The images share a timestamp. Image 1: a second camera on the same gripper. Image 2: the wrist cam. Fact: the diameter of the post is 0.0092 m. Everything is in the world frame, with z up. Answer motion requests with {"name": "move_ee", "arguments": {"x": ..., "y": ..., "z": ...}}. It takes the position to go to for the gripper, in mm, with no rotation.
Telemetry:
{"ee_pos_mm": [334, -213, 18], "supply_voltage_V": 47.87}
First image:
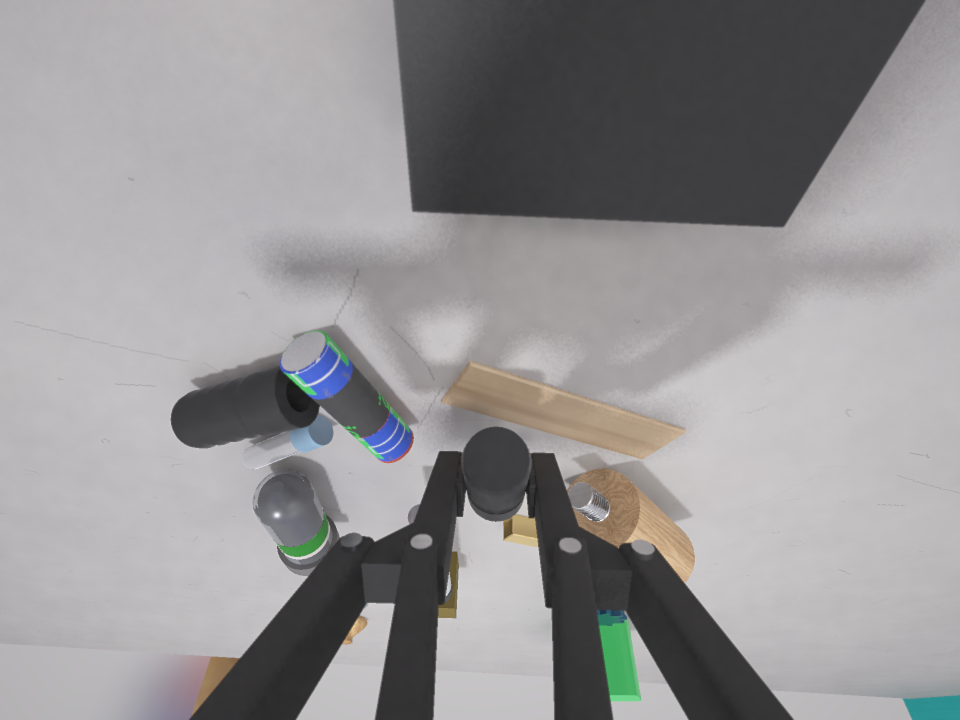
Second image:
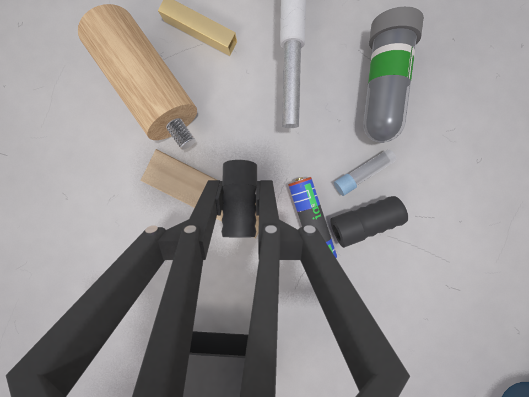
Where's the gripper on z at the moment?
18 mm
